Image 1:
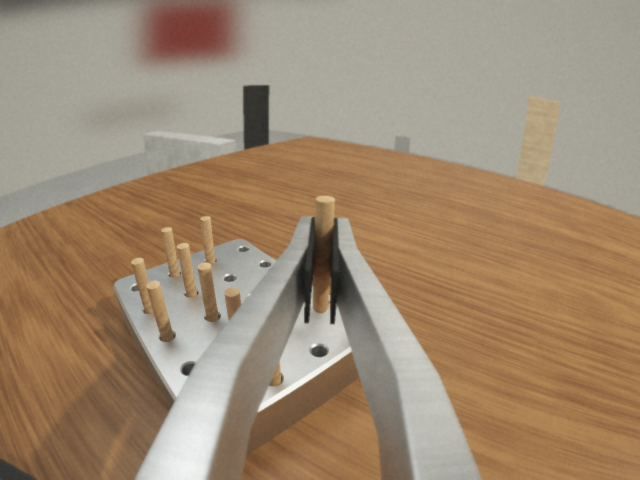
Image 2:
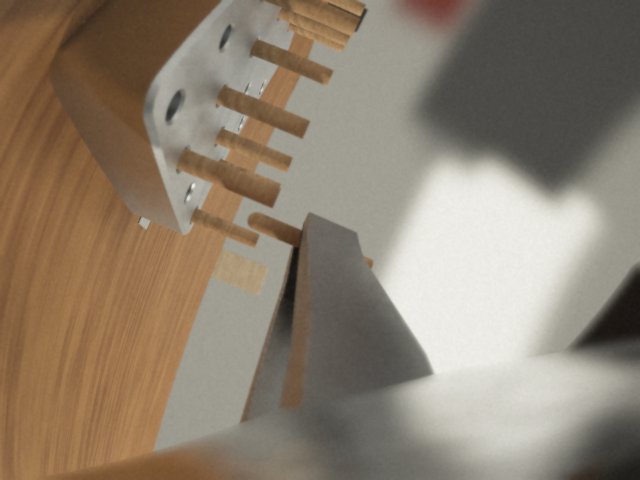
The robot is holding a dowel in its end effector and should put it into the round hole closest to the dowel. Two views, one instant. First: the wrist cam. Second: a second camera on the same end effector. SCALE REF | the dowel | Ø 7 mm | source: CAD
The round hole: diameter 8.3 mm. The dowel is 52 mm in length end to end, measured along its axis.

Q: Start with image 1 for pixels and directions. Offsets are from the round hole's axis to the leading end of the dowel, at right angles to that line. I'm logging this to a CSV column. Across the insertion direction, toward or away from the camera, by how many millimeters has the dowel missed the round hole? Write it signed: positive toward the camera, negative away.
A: 1.2

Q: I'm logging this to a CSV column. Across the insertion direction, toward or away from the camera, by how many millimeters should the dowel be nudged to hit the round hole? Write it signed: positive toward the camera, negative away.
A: -1.2
